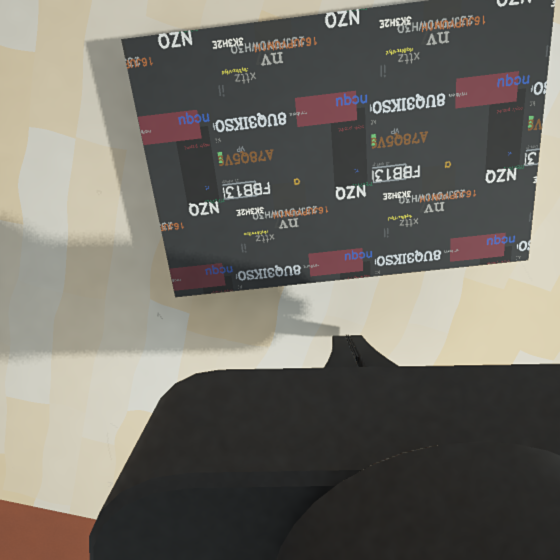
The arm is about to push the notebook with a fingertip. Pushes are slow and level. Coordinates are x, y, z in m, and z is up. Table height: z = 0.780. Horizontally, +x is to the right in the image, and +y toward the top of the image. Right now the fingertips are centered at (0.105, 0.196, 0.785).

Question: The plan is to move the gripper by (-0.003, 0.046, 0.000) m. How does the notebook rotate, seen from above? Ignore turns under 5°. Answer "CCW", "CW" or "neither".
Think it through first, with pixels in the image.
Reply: The push goes from (346, 339) to (344, 230).
In the image, it goes mostly up.
The center of mass is at (340, 160).
The push's line passes through the center of mass.
Pushing up, through the center of mass, slides it with almost no turn.
Answer: neither
